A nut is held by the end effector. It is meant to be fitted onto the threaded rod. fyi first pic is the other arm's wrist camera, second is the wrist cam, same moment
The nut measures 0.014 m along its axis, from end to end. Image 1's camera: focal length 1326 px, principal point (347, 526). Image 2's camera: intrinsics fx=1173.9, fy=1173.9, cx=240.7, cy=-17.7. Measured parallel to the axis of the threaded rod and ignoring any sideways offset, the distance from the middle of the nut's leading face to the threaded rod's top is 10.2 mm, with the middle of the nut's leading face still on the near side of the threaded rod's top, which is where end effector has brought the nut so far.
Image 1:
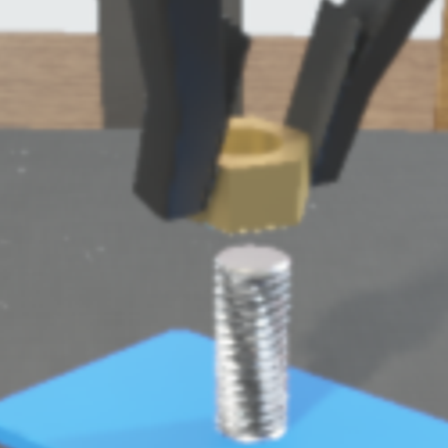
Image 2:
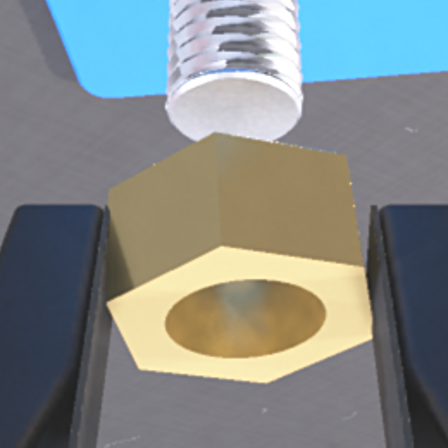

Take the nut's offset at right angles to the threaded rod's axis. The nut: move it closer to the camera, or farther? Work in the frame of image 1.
Closer

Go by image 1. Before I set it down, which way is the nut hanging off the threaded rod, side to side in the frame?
Left

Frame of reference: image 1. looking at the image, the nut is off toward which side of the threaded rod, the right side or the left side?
the left side

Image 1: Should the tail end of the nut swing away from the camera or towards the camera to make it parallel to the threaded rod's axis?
away

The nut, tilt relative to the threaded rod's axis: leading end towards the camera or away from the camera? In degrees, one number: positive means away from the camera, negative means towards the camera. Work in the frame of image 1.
5
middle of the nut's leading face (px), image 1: (241, 206)
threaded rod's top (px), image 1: (252, 257)
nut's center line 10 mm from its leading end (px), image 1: (241, 158)
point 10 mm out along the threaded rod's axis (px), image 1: (252, 210)
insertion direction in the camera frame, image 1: [-0.04, 0.86, 0.51]
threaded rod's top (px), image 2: (234, 114)
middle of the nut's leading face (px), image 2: (237, 207)
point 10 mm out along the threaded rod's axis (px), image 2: (235, 191)
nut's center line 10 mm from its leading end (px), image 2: (243, 289)
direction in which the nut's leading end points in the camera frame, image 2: [-0.07, -0.72, 0.69]
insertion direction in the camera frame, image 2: [-0.01, -0.77, 0.64]
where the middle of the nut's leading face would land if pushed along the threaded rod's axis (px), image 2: (236, 129)
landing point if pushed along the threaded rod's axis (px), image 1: (241, 253)
